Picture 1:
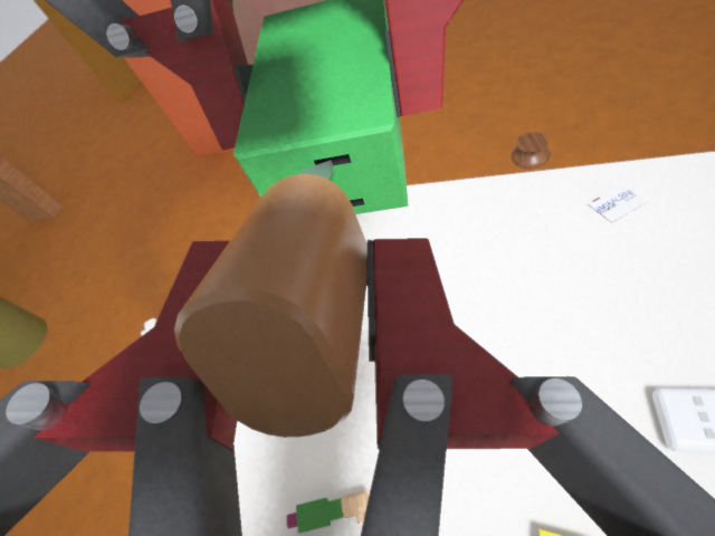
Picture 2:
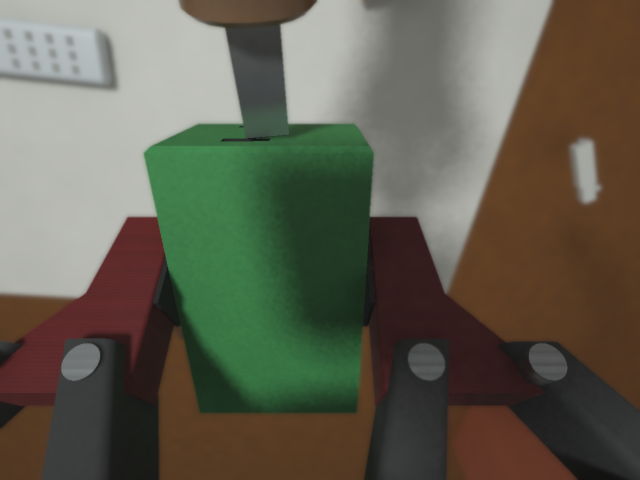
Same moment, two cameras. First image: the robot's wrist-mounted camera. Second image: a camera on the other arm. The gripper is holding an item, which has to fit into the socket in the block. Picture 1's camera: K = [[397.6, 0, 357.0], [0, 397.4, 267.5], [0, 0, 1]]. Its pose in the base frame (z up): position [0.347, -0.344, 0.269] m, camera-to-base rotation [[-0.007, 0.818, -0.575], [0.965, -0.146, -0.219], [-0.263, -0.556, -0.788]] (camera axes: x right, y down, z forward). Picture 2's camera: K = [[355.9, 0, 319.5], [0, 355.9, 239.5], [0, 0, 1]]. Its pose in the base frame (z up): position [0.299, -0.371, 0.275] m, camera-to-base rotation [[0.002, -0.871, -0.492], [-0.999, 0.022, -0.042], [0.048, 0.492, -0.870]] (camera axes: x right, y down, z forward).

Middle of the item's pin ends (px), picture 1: x=329, y=197
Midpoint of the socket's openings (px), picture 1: x=340, y=184
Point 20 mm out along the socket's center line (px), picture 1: x=339, y=266
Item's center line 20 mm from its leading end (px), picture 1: x=312, y=247
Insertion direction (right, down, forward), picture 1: [-0.01, -0.85, 0.53]
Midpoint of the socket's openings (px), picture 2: x=253, y=132
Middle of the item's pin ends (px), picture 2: x=265, y=112
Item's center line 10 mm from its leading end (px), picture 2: x=256, y=45
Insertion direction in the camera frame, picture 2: [0.00, 0.90, 0.44]
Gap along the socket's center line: 0.32 cm
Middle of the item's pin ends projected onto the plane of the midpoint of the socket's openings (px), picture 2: x=266, y=132
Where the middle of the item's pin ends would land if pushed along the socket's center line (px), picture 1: x=330, y=185
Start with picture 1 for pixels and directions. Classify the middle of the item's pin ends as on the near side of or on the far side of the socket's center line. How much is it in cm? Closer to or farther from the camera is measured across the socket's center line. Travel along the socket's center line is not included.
Far side, 0.06 cm
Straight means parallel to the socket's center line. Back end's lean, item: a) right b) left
b
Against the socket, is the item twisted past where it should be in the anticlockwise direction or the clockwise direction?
anticlockwise
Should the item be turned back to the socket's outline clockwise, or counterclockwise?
clockwise
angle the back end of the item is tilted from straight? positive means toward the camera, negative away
+24°
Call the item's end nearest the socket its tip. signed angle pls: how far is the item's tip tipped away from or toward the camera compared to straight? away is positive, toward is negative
+24°
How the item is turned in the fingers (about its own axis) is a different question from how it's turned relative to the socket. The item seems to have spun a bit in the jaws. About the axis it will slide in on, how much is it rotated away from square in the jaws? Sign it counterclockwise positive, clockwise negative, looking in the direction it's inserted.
19°
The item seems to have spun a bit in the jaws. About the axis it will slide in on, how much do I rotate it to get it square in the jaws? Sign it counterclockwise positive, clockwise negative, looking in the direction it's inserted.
-19°
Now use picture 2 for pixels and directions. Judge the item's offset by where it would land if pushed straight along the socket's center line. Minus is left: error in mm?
2.2 mm
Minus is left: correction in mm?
-2.2 mm
